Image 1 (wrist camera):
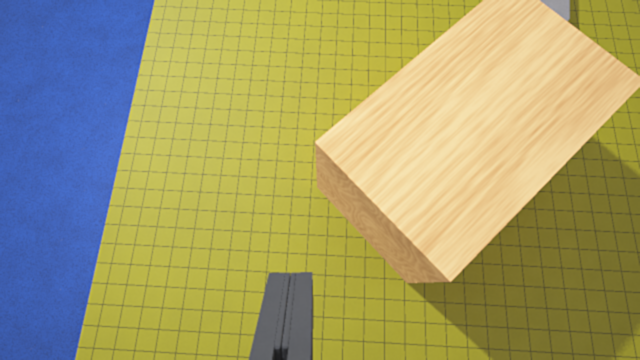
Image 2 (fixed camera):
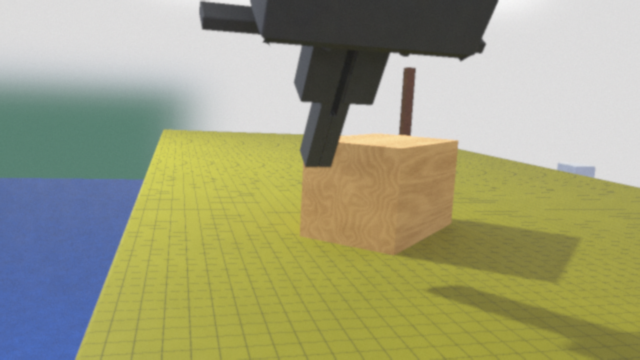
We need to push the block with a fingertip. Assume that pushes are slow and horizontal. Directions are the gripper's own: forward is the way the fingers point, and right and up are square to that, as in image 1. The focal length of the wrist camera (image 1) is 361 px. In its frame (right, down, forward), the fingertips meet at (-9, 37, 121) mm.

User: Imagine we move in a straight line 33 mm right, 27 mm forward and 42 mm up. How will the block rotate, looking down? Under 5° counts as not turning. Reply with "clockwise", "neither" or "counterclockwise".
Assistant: clockwise
